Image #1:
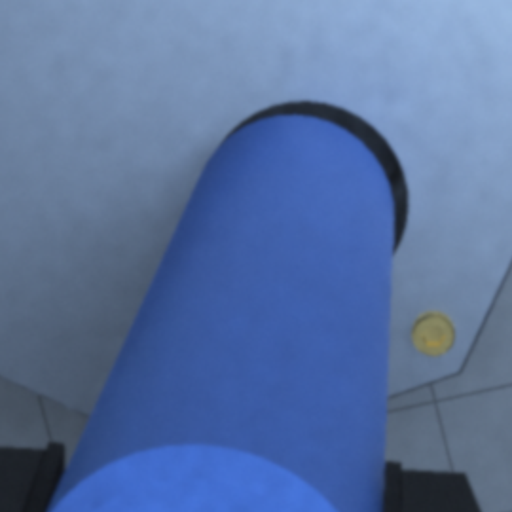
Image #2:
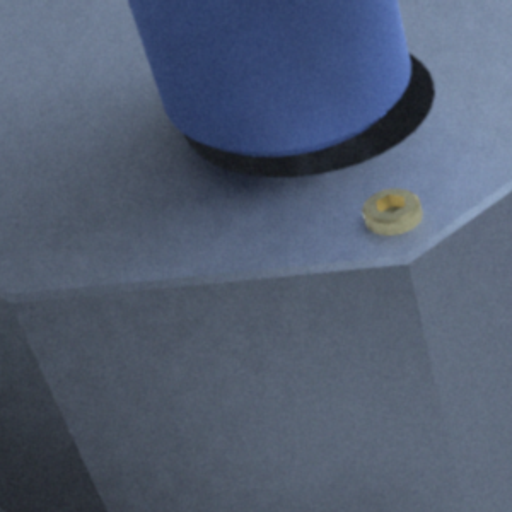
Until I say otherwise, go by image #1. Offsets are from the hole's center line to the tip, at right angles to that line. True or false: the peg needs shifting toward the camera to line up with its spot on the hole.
True
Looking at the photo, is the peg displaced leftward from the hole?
Yes
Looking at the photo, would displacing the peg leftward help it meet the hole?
No
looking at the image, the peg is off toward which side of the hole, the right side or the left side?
the left side
